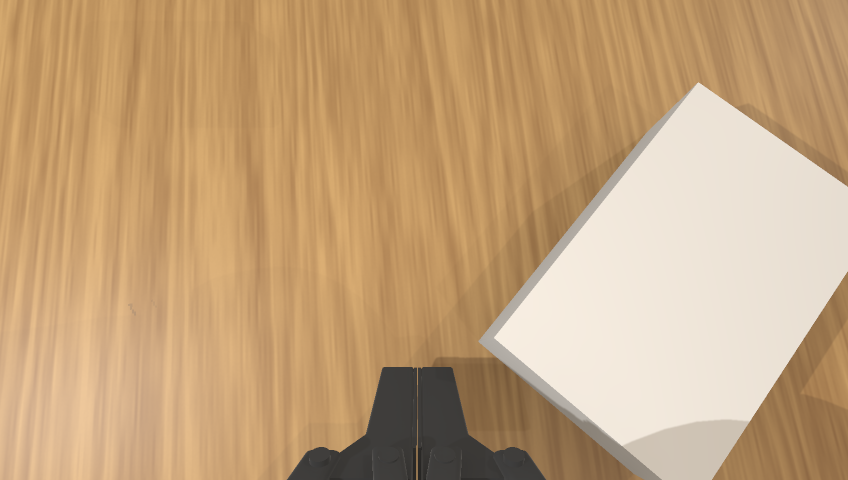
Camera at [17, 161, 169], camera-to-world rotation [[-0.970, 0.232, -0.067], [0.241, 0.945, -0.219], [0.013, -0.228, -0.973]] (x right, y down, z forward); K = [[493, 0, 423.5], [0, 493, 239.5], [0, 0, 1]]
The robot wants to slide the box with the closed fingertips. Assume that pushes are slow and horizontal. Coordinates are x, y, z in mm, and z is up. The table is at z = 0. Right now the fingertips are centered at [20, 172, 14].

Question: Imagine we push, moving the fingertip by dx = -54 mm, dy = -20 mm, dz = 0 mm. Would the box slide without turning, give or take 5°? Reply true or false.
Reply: false

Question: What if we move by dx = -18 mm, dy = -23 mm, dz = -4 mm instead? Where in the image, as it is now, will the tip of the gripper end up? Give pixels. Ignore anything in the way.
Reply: [454, 307]

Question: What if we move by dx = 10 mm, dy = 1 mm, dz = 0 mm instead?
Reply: [387, 407]
